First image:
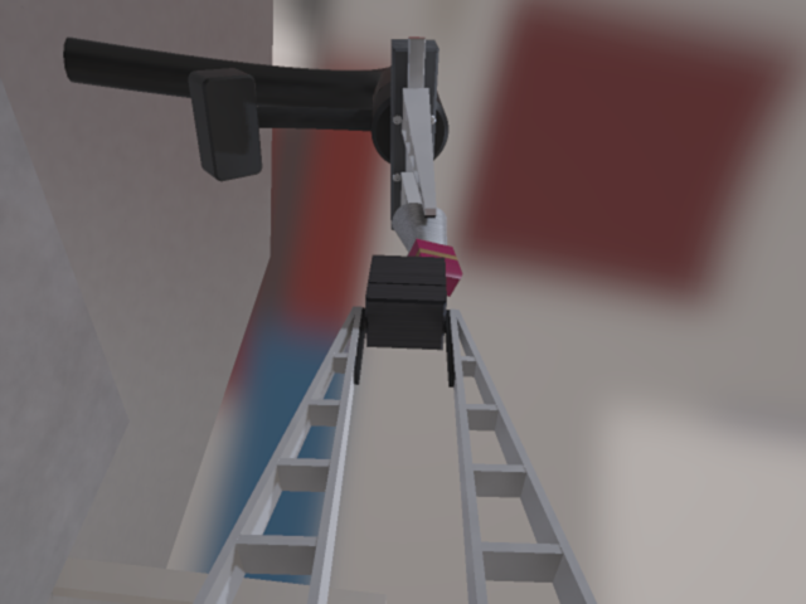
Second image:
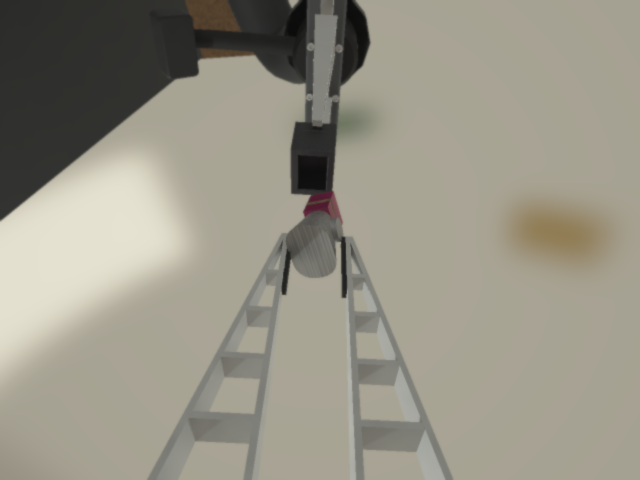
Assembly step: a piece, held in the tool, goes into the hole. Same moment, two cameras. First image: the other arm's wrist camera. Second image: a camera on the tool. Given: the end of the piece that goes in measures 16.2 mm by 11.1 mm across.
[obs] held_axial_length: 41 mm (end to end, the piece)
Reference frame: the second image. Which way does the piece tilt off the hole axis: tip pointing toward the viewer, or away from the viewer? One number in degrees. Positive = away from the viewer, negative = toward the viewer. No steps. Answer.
+12

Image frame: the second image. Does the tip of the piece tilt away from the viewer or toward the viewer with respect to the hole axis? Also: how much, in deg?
Away, 12 deg

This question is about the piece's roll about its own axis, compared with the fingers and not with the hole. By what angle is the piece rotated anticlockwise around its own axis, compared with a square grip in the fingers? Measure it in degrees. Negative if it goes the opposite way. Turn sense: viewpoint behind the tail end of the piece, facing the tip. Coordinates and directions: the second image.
+19

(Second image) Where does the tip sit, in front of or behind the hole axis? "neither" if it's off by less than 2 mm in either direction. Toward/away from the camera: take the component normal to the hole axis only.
Behind

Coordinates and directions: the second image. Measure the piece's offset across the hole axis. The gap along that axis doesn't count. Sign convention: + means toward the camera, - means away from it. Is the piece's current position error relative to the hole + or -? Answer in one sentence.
The error is -.

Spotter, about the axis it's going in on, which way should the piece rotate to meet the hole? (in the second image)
Clockwise

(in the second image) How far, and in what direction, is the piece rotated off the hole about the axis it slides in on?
20 degrees counterclockwise

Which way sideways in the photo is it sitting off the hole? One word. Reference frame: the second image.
right

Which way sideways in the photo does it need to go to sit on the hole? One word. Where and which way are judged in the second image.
left

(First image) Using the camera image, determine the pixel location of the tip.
(439, 284)

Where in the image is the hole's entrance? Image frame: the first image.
(408, 279)

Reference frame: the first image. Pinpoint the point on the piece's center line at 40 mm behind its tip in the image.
(419, 222)

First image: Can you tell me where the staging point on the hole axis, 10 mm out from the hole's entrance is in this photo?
(408, 264)

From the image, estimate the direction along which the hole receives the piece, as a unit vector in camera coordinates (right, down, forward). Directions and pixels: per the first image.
[-0.04, 0.59, -0.81]

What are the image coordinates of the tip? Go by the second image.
(327, 207)

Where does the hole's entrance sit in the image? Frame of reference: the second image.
(312, 173)

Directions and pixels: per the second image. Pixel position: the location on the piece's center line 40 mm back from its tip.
(311, 251)

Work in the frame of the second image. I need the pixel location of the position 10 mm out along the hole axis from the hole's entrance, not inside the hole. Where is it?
(310, 186)

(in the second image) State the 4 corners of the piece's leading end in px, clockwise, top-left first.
(313, 195), (333, 191), (341, 218), (322, 221)

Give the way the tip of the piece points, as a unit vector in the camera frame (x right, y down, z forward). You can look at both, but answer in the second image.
[0.17, -0.50, 0.85]

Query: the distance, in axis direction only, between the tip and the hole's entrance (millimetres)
9 mm

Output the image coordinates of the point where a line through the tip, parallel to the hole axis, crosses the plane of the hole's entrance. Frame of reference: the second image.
(328, 195)

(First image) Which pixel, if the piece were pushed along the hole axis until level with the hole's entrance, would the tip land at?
(439, 299)

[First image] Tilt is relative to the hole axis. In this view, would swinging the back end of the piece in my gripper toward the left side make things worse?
Yes

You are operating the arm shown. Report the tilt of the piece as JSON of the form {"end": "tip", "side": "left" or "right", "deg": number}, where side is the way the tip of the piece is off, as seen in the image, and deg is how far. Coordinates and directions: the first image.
{"end": "tip", "side": "right", "deg": 12}

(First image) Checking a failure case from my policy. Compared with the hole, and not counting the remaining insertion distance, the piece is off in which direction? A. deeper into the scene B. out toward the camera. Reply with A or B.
A

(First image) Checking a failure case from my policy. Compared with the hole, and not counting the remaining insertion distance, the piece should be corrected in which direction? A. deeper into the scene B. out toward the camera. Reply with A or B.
B
